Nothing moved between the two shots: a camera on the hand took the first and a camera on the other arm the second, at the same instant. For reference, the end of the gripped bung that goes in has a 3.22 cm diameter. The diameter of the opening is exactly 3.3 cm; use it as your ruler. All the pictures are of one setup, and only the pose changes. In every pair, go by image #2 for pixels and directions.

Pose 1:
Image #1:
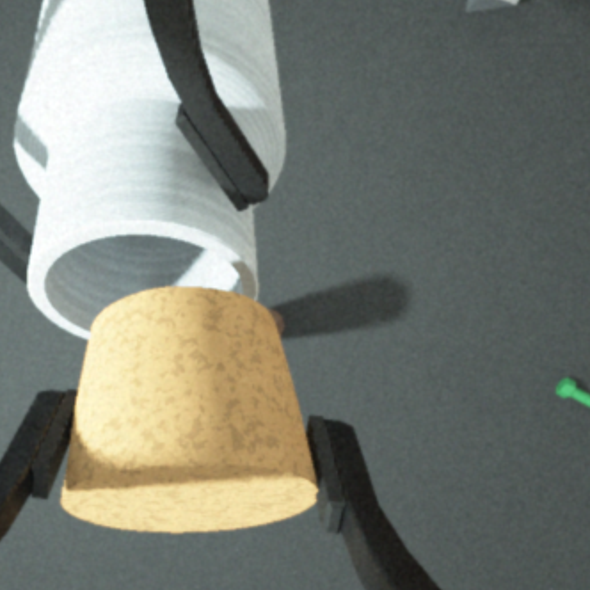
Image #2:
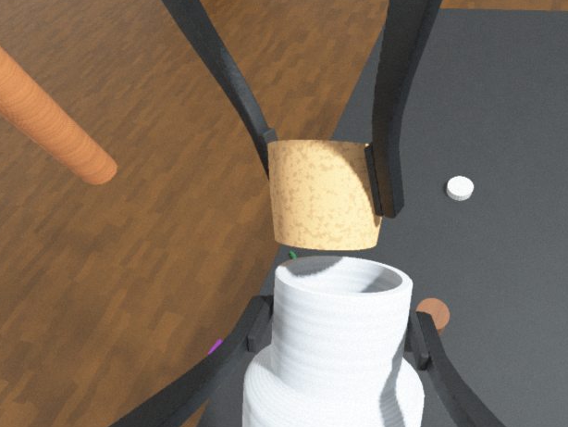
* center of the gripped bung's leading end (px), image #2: (325, 240)
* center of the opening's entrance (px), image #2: (343, 272)
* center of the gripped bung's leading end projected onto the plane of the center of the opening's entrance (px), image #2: (323, 267)
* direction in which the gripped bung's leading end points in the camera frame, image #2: [-0.05, 0.99, 0.15]

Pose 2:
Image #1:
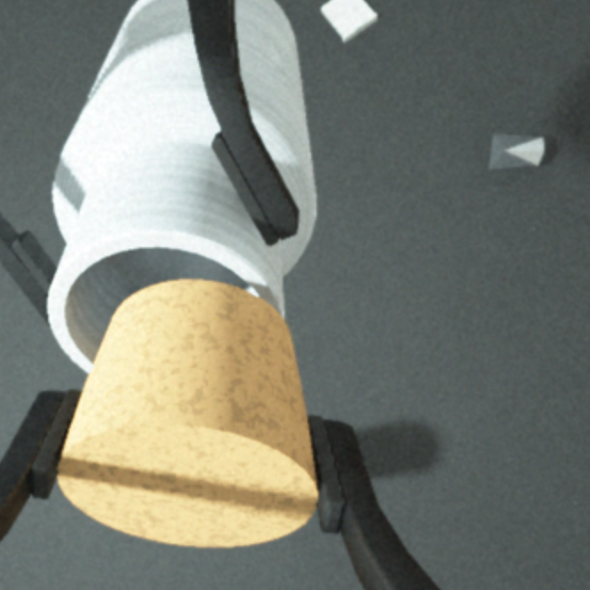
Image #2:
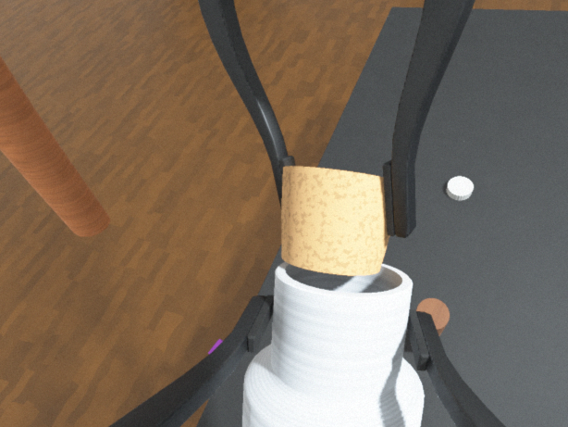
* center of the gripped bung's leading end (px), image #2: (331, 262)
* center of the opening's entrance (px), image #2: (343, 272)
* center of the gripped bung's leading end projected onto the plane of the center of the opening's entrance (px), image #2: (330, 266)
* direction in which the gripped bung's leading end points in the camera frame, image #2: [-0.13, 0.98, 0.11]
